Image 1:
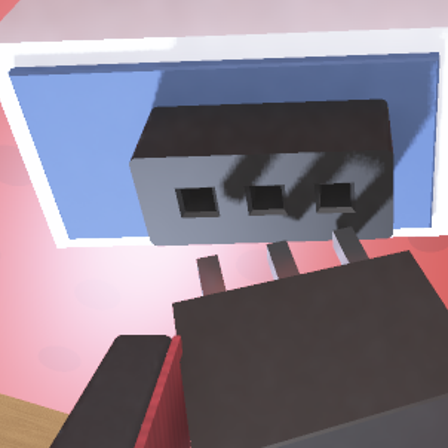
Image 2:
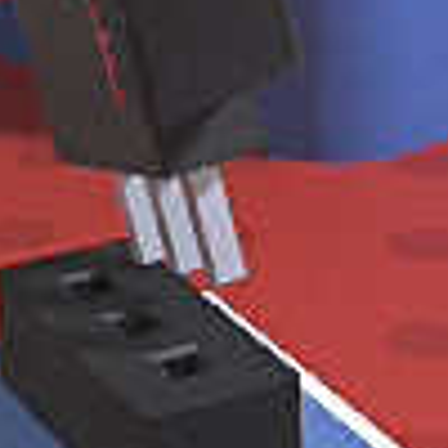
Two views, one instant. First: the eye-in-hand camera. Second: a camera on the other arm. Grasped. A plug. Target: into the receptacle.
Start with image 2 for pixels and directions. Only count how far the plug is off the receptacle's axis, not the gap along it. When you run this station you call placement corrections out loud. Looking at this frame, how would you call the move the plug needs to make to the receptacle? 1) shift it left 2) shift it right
1
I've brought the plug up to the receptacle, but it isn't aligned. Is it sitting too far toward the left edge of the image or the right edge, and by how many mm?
The right edge, 6 mm
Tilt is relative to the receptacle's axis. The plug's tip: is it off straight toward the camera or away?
Toward, by 13.5°.
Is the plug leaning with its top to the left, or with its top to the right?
Top to the left
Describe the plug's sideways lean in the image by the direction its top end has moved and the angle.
Left, 13.6°
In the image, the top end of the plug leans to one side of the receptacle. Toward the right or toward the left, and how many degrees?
Toward the left, 13.6°
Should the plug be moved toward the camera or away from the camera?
toward the camera
